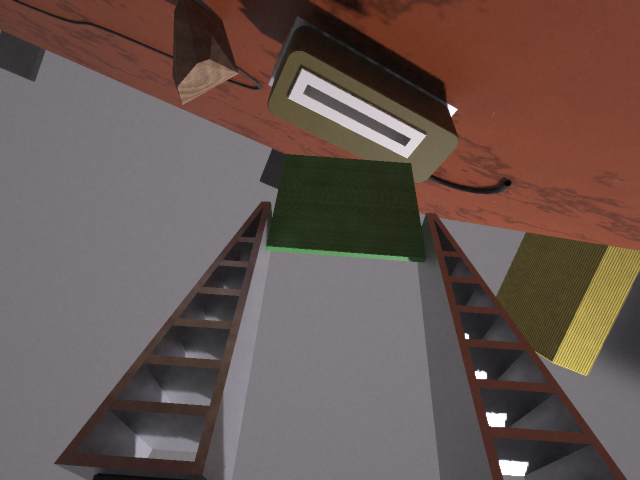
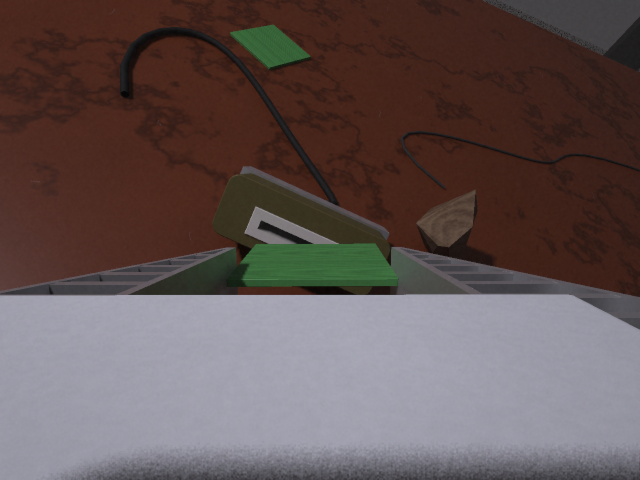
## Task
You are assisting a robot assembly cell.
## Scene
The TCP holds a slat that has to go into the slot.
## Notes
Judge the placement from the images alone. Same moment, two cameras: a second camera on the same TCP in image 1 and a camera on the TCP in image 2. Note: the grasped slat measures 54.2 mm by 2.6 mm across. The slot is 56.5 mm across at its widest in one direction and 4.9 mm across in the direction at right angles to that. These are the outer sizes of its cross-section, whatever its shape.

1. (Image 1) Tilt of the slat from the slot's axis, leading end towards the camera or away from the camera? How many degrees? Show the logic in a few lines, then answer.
If it were straight, the slat would be seen about 35° from end-on
It's seen about 35° from end-on
Its back end leans 35 - 35 = 0°
Answer: 0°
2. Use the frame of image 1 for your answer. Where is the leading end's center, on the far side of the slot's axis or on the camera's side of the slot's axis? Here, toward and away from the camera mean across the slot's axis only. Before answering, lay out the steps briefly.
Image 1: leading end at (348,160), slot at (359,117)
Image 2: leading end at (315,246), slot at (308,246)
Let g be the gap along the axis, d the offset away from image 1's camera, and s the offset to the right in image 1
s ≈ -5.3 mm
In image 1 it looks 17.7 mm out along the axis: 0.49 g + 0.87 d + 0.03 s = 17.7
In image 2 it looks -0.7 mm out along the axis: 0.22 g - 0.91 d + 0.34 s = -0.7
Solving: g = 27.0 mm, d = 5.3 mm
Answer: far side
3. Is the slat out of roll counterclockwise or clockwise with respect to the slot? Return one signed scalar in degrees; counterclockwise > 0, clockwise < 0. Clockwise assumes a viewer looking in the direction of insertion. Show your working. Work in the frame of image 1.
Across its leading end, its midline runs from (286,156) to (410,165)
Matched to the slot, that would run from (291,133) to (399,185)
So it's rolled about 25° counterclockwise
Answer: +25
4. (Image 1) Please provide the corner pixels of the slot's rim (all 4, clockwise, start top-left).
(307,84), (411,138), (405,146), (302,93)
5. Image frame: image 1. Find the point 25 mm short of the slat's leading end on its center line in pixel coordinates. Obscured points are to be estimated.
(347,198)
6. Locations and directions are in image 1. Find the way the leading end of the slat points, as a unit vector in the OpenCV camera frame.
[0.06, -0.74, 0.67]
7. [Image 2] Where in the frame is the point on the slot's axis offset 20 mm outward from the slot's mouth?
(306,255)
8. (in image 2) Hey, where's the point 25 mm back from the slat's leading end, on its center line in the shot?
(314,260)
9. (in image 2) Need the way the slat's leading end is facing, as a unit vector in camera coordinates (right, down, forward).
[0.00, -0.21, 0.98]
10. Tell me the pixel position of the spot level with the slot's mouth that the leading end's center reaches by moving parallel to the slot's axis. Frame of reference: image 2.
(317,235)
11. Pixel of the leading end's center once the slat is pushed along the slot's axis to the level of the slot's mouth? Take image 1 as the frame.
(348,127)
